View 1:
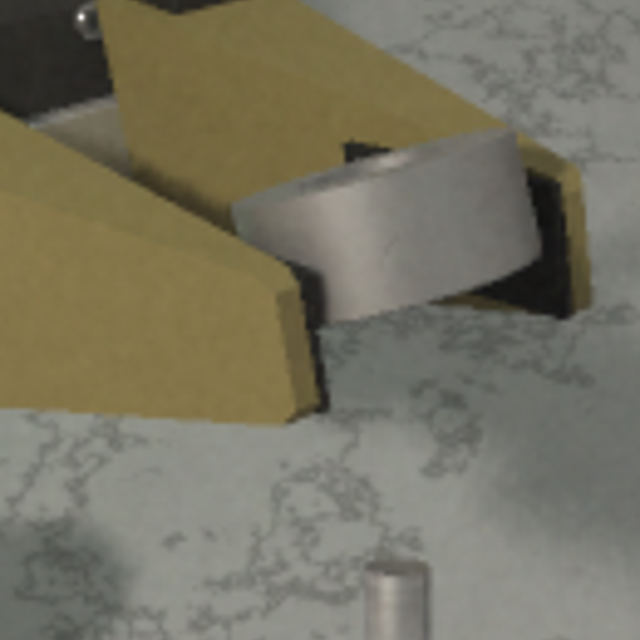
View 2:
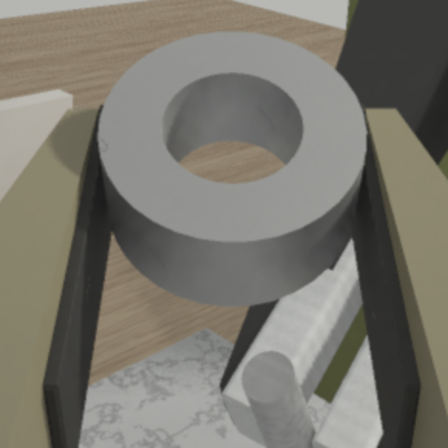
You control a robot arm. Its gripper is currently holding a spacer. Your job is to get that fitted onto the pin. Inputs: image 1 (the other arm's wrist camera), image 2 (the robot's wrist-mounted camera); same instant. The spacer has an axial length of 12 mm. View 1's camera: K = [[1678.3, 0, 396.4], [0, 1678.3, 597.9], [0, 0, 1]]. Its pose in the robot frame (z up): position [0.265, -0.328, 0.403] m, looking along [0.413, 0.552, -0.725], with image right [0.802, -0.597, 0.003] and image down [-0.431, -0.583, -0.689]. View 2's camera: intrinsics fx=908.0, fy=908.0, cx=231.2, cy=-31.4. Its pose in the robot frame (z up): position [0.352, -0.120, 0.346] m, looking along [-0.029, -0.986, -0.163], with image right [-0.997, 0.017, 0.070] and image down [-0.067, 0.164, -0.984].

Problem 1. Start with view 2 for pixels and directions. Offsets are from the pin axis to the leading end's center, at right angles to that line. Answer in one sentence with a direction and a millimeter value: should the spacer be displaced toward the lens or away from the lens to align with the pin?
It should be displaced 4 mm toward the lens.
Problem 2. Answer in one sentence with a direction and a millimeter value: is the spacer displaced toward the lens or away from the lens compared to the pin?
It is displaced 4 mm away from the lens.
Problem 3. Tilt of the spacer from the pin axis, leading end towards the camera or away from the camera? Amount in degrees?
away, 10 degrees
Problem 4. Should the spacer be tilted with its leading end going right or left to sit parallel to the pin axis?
right
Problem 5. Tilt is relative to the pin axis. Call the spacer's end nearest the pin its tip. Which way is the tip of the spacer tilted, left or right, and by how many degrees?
Left, 12 degrees
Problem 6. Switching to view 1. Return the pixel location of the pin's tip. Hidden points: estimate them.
(396, 566)
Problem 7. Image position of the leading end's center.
(403, 287)
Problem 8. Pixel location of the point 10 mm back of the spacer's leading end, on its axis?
(376, 188)
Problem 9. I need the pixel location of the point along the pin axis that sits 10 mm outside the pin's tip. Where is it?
(396, 474)
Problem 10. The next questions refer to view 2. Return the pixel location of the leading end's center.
(231, 193)
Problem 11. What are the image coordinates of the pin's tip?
(267, 376)
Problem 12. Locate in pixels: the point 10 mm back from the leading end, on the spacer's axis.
(232, 137)
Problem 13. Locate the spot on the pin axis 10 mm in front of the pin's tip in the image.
(251, 330)
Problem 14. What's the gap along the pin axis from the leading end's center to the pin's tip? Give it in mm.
30 mm
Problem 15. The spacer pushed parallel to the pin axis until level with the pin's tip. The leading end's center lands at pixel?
(282, 343)
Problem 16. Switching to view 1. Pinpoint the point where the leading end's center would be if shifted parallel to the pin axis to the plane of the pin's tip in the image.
(403, 578)
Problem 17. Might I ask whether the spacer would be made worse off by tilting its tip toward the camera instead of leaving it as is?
No
